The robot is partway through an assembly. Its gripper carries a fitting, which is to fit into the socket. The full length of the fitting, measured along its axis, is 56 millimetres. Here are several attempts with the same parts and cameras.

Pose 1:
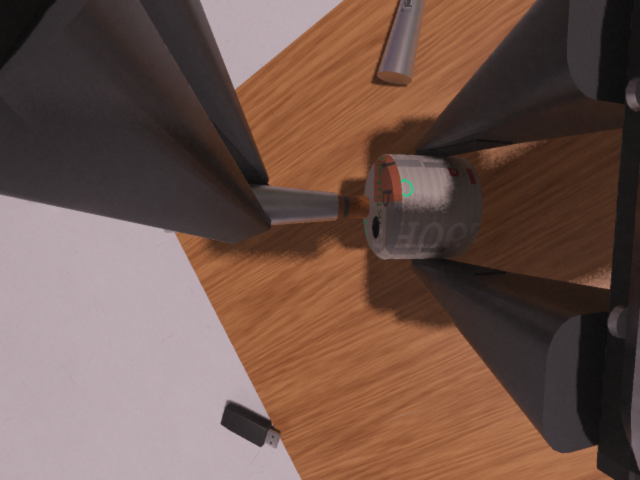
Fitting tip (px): [366, 206]
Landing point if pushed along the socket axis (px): [385, 207]

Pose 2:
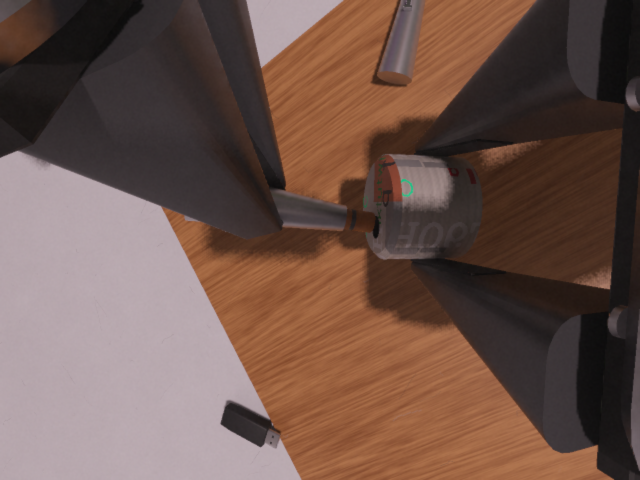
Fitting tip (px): [371, 222]
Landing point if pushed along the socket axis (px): [376, 222]

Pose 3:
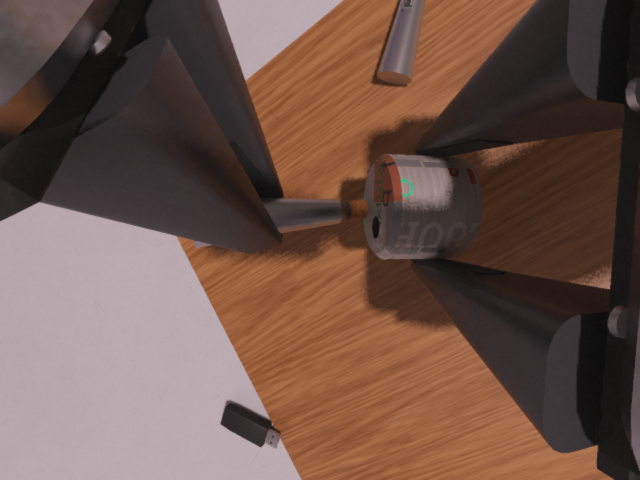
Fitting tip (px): [364, 209]
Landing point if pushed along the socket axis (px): [367, 209]

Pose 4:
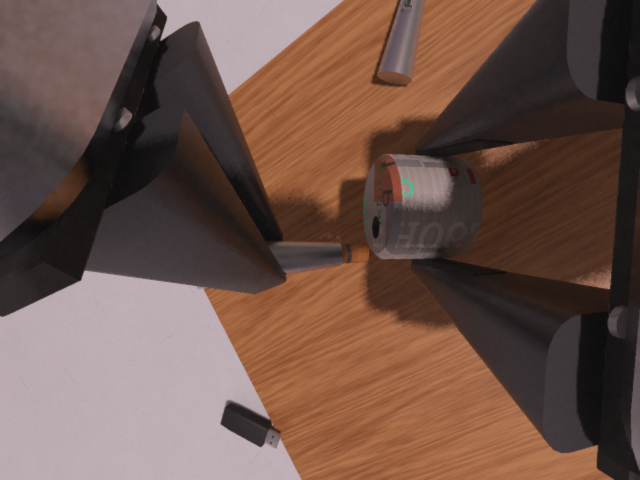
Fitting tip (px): [366, 252]
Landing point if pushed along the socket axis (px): [366, 252]

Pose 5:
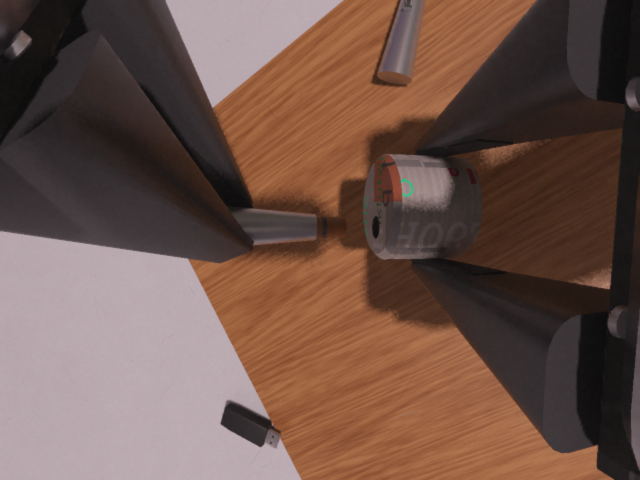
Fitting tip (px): [344, 227]
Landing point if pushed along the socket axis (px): [375, 227]

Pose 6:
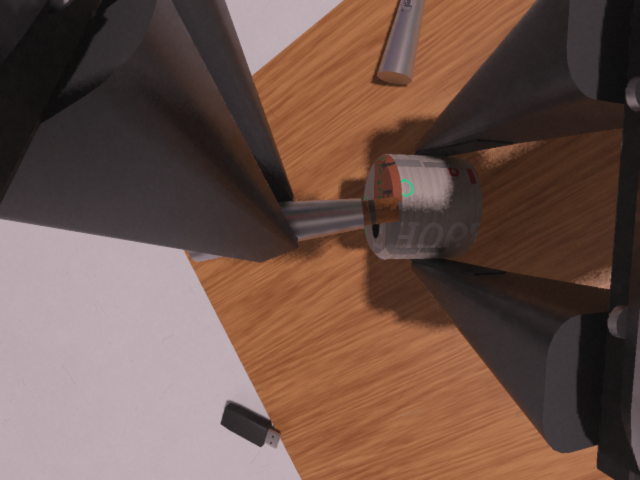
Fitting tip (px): [397, 208]
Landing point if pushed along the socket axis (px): [401, 208]

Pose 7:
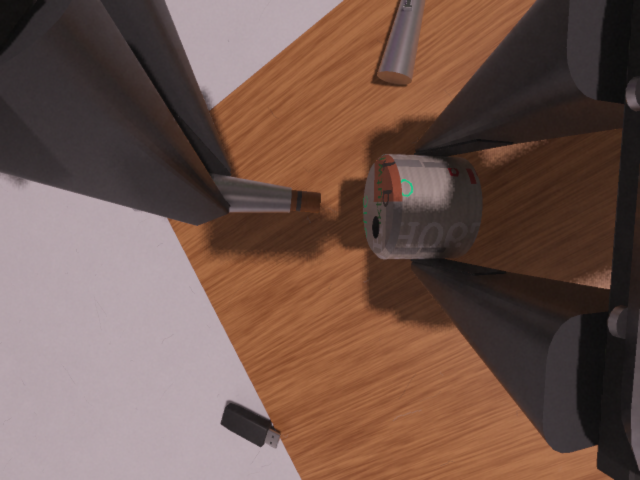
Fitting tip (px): [319, 202]
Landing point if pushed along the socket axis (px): [371, 203]

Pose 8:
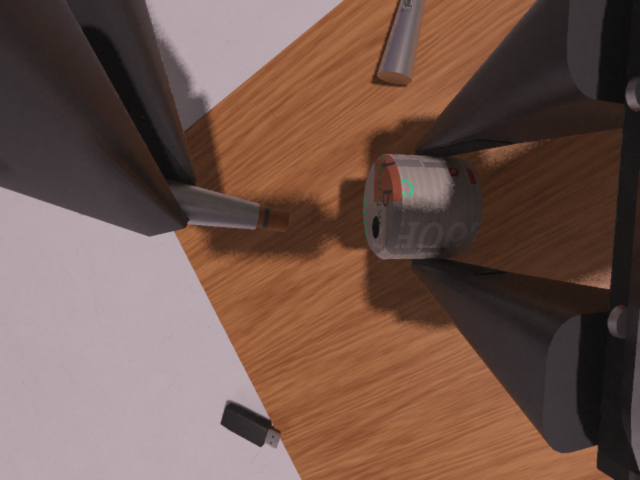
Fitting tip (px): [286, 221]
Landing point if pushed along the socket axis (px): [374, 222]
